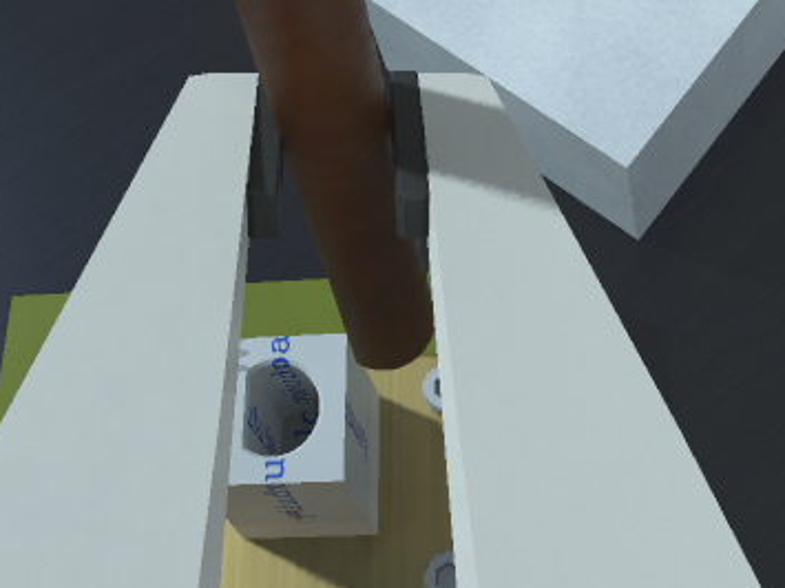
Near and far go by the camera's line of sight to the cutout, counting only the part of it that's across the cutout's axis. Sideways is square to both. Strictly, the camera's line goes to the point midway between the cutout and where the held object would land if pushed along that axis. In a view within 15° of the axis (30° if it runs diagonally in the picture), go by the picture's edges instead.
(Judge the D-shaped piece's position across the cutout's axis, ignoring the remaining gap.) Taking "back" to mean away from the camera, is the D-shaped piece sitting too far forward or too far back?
too far forward
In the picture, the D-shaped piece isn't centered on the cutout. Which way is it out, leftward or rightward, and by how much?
Rightward, 15 mm
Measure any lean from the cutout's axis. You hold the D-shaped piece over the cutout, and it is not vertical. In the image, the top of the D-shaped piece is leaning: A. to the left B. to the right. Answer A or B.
B
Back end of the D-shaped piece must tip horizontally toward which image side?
Left
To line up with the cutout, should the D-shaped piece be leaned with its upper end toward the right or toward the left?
Its upper end should be leaned toward the left.
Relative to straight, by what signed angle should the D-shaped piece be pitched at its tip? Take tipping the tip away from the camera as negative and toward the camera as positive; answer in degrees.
+2°
